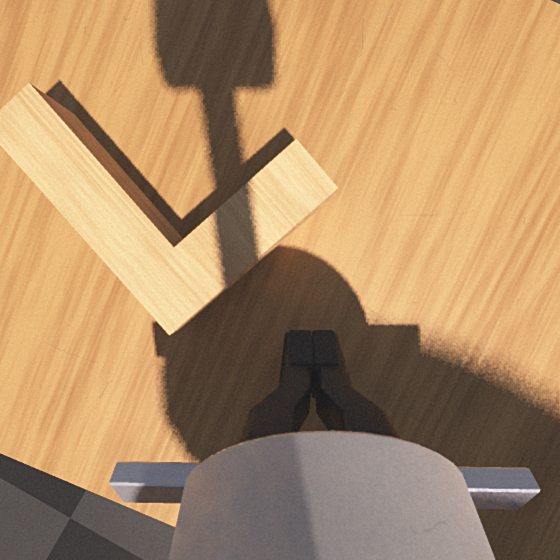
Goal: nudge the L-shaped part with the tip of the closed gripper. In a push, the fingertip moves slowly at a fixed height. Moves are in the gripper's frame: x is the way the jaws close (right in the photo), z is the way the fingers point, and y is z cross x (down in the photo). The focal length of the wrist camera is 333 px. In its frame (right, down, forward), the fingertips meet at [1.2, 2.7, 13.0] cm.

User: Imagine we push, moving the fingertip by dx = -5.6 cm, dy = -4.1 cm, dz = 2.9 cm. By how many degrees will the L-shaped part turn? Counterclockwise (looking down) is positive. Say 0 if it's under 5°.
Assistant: 0
